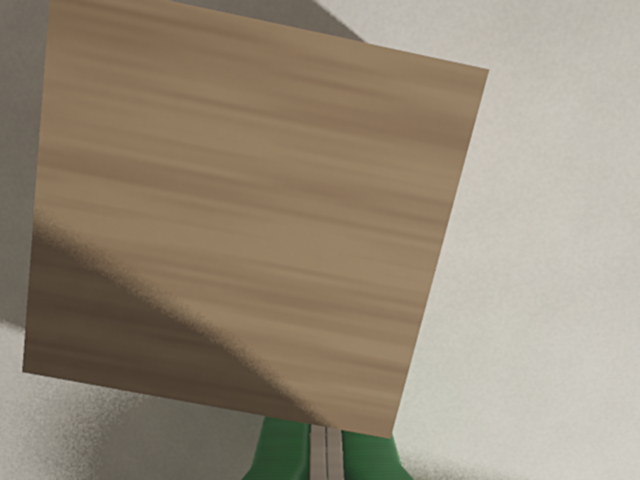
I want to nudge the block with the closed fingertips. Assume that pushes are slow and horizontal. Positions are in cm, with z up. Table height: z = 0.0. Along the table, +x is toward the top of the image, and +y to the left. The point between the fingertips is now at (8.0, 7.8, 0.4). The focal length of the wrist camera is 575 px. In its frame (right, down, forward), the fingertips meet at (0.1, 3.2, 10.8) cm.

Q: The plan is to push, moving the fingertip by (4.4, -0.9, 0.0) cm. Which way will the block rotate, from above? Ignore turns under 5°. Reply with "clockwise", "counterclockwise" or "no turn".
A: counterclockwise
